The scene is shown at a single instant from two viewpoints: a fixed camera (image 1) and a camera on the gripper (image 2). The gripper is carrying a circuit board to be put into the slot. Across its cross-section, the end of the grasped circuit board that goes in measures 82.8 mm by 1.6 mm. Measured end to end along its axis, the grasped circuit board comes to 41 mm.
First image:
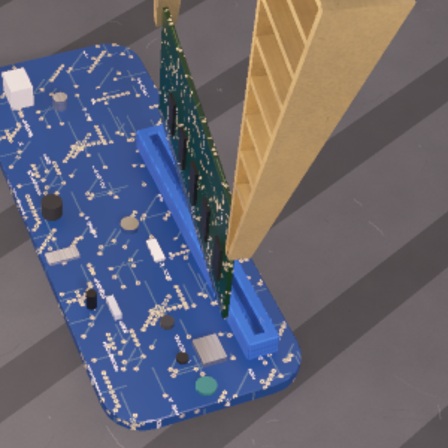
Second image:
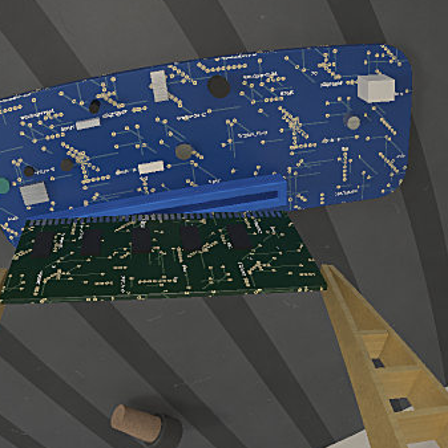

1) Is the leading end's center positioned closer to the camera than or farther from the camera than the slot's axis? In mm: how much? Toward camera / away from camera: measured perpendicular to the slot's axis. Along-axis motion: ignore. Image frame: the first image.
1 mm closer
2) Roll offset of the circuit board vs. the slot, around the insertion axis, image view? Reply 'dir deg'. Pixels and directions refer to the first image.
cw 9
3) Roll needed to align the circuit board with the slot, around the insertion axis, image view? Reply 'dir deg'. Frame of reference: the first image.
ccw 9
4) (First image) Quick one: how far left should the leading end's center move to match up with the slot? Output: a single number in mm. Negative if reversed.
-4
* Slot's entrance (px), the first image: (203, 226)
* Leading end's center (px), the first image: (190, 208)
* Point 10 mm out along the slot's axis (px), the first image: (205, 202)
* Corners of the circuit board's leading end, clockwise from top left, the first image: (159, 115), (164, 115), (226, 312), (220, 313)
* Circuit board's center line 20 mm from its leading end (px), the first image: (194, 159)
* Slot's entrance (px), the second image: (156, 215)
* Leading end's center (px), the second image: (157, 216)
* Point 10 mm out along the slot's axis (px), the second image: (157, 229)
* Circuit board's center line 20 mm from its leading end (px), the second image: (161, 250)
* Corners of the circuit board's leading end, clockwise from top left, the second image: (32, 219), (279, 210), (279, 215), (33, 224)
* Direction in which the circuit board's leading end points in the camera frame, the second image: [-0.07, -0.57, 0.82]
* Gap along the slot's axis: 9 mm
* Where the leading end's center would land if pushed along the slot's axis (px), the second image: (155, 203)
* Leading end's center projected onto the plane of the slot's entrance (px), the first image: (189, 228)
